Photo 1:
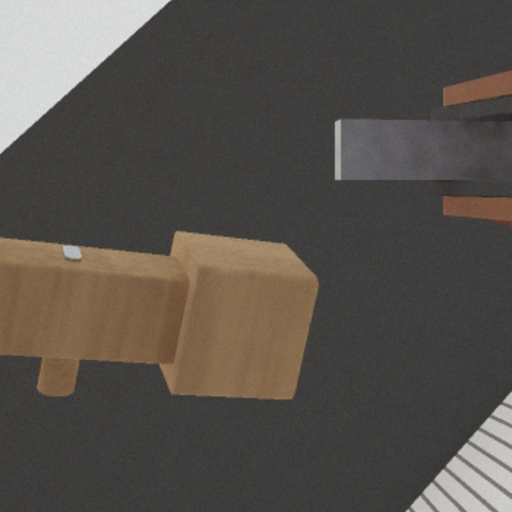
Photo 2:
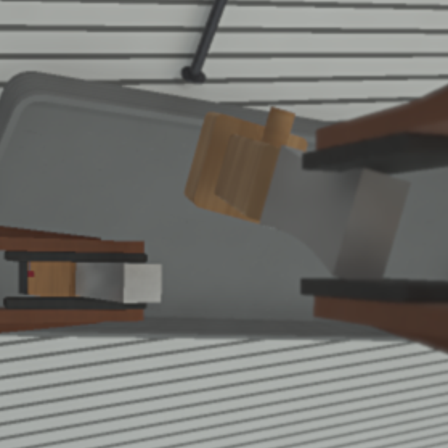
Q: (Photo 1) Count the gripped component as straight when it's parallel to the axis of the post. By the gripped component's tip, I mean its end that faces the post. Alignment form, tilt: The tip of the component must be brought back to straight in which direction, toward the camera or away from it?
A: The tip must be brought back 14° toward the camera.
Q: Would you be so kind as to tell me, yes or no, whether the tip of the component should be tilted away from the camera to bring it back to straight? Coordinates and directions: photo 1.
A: No
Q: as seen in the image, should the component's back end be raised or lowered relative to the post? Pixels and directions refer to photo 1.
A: it should be lowered.
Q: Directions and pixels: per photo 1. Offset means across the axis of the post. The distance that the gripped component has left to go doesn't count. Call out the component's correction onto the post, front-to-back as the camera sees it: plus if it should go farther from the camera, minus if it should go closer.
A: -16.7 mm
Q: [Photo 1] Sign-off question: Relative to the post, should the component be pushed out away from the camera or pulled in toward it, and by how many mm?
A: In toward the camera, 16.7 mm
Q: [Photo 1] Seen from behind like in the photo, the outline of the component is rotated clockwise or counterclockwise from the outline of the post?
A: clockwise
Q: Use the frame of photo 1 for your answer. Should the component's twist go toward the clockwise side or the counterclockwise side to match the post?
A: counterclockwise
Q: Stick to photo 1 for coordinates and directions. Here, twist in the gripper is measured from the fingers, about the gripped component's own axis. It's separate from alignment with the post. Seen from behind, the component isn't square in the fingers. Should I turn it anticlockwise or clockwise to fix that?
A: anticlockwise
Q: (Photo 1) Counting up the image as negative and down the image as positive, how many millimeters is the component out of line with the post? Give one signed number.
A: +20.2 mm
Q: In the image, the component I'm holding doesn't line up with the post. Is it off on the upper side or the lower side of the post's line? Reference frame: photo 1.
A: lower
